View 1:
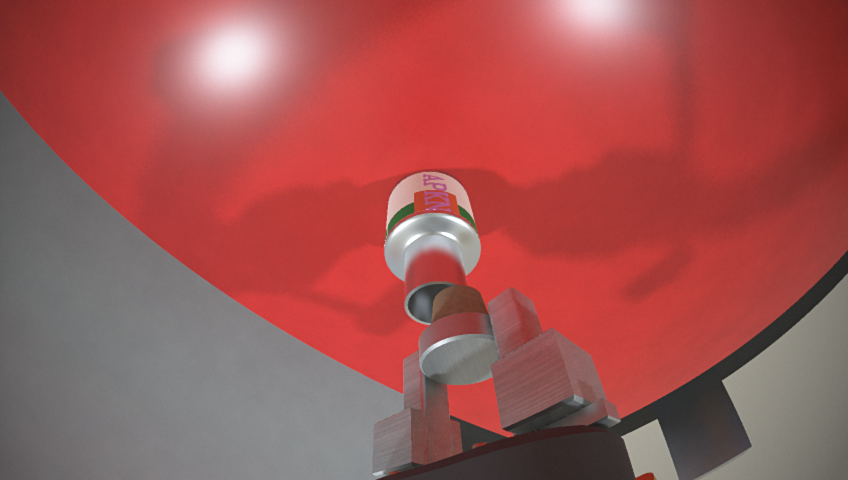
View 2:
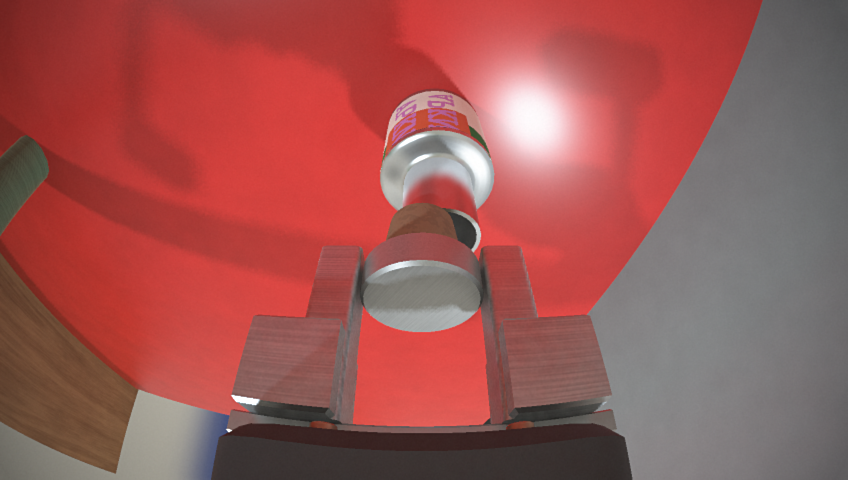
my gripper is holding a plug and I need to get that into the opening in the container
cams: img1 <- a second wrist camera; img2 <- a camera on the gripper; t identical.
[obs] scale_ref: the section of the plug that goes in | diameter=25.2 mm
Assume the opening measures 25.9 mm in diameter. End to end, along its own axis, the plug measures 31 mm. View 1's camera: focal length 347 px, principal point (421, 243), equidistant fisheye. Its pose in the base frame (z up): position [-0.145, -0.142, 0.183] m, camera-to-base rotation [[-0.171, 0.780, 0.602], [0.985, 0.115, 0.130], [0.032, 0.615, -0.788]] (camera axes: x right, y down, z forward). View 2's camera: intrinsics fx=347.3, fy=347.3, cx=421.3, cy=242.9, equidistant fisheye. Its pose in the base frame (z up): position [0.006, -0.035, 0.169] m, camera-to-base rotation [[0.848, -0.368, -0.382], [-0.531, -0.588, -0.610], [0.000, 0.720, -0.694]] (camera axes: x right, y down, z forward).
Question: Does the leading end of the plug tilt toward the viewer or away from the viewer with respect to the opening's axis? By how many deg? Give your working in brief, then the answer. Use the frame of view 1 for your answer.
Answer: Leading end at (457, 302)
30 mm back along its center line: (466, 360)
If it were straight, that would be at (466, 360)
The difference has a component of 0.0 px toward the viewer
At about 1.38 px/mm, that's 0.0 / 1.38 = 0.0 mm
Its rear end leans asin(0.0 / 30) = 0° that way
Final answer: 0°
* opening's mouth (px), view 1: (437, 304)
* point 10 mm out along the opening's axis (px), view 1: (438, 322)
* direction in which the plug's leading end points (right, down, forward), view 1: [-0.03, -0.61, 0.79]
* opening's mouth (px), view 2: (440, 238)
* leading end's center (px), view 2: (421, 227)
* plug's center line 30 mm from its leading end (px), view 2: (421, 299)
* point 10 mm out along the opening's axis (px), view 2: (441, 260)
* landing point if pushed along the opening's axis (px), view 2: (421, 226)
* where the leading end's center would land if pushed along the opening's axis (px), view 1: (457, 302)
